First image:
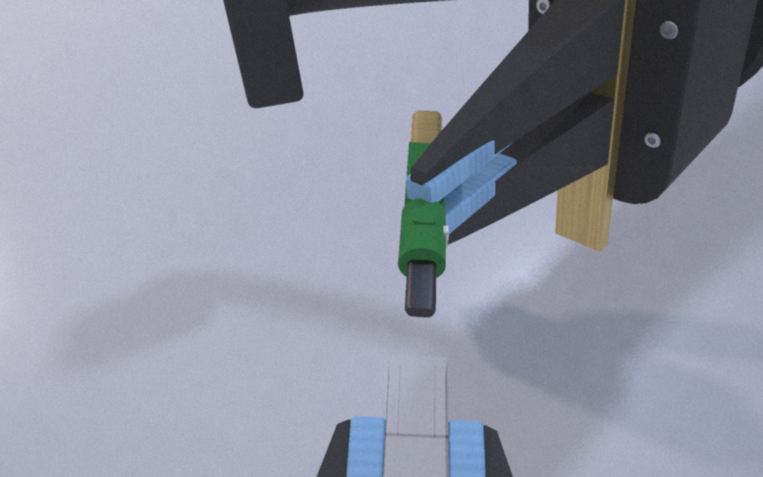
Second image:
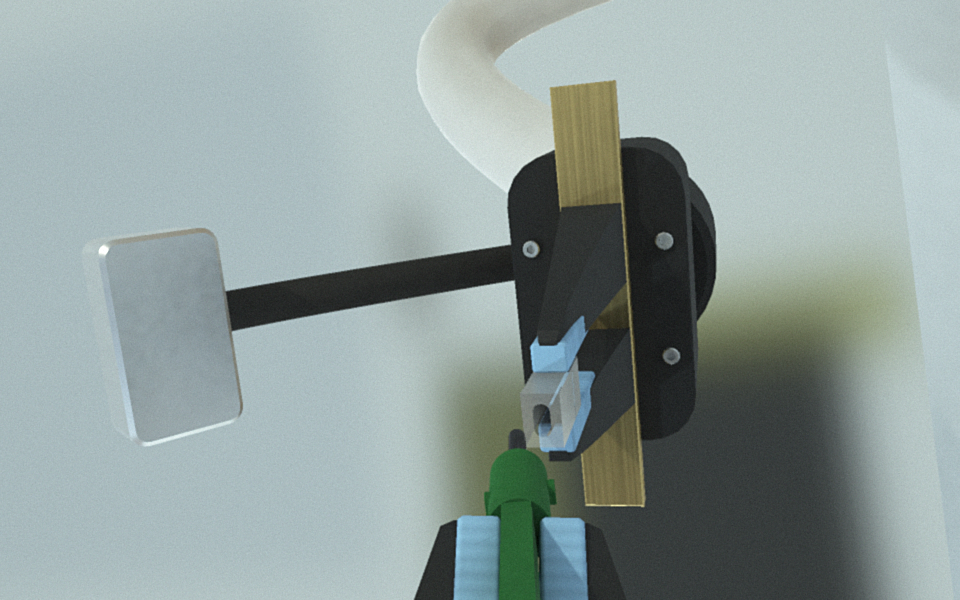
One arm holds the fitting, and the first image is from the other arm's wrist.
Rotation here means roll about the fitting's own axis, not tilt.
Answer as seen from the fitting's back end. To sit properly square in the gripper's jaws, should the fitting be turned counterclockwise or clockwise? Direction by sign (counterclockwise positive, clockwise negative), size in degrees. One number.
-8
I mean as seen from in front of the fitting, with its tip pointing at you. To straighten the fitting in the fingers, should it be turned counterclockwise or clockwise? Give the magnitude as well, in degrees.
8° counterclockwise
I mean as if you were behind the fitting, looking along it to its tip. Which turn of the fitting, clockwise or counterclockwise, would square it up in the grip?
clockwise
